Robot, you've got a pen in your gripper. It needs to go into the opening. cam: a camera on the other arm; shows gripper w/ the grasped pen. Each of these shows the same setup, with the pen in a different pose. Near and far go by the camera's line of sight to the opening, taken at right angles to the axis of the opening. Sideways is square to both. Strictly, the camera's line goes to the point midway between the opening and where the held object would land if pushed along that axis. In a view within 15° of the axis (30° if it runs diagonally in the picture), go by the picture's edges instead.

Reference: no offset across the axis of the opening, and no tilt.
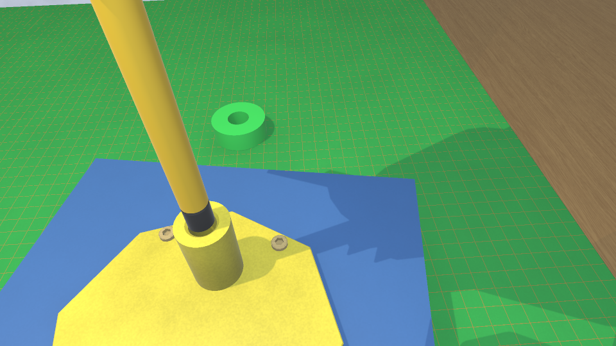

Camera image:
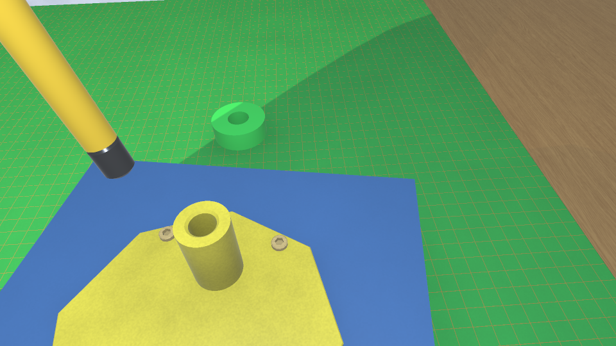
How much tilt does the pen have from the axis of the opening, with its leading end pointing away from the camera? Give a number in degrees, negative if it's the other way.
-8

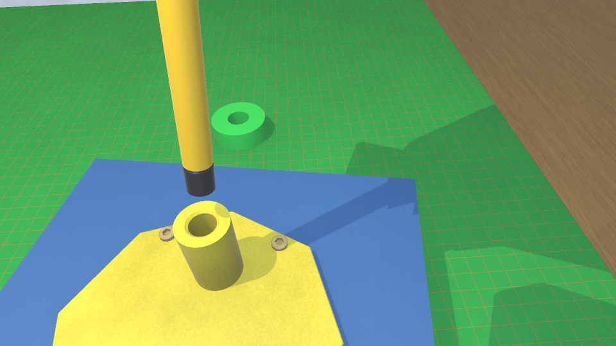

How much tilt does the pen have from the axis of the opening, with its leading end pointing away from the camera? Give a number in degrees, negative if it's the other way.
-5
